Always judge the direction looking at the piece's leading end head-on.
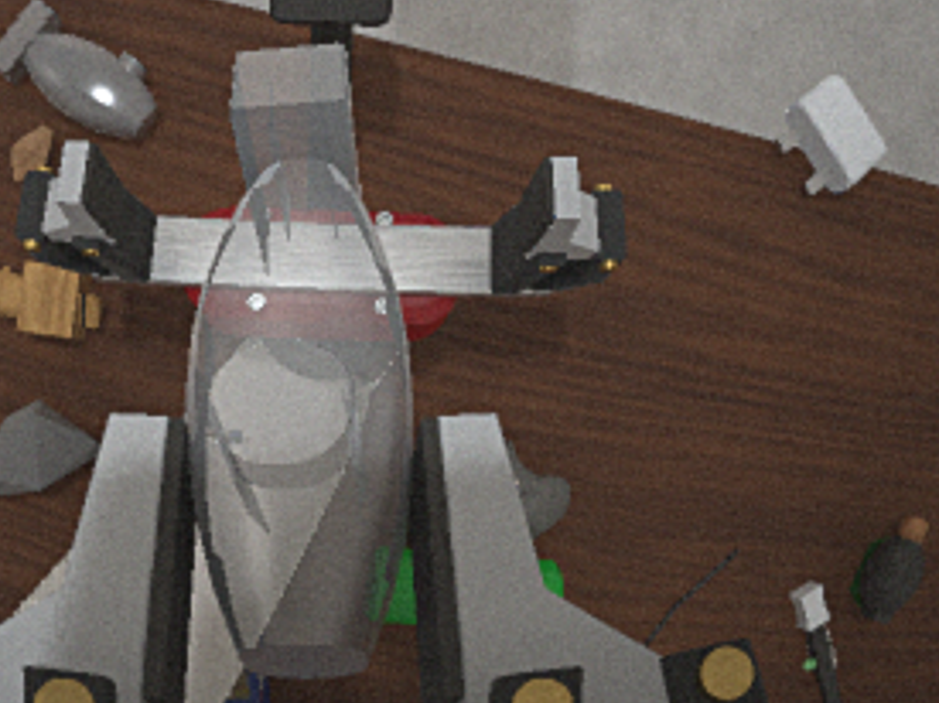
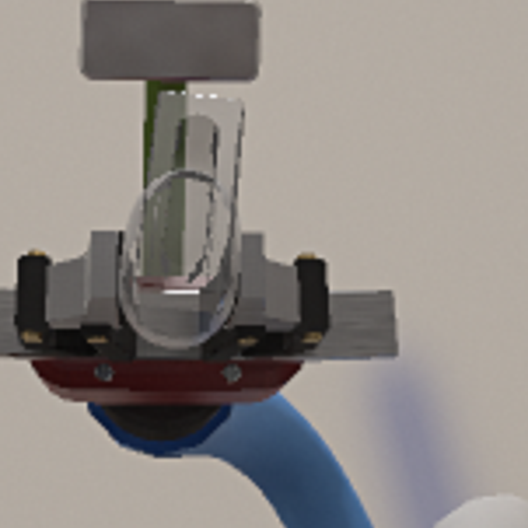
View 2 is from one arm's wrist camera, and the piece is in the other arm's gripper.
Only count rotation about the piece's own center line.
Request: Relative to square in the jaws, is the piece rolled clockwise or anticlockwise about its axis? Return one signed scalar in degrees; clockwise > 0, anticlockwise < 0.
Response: 6
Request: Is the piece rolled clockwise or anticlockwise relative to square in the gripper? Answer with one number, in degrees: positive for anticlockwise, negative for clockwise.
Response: -6
